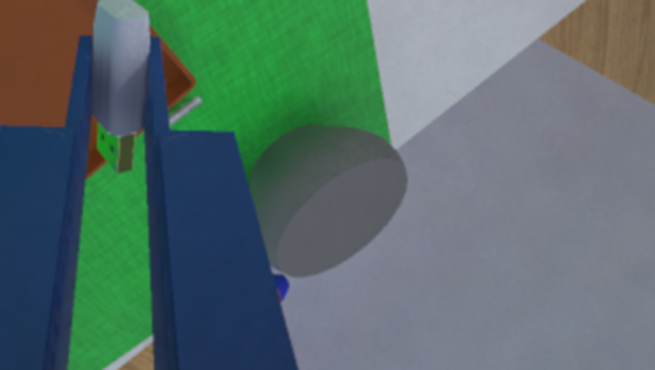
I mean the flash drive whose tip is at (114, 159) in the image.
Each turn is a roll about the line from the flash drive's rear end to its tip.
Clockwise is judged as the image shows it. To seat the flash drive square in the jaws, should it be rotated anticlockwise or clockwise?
Clockwise
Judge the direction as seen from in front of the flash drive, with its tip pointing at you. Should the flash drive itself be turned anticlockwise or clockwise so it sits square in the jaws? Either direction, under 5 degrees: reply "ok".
Anticlockwise
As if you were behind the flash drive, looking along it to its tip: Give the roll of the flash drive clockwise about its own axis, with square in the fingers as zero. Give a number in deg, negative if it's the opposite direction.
-27
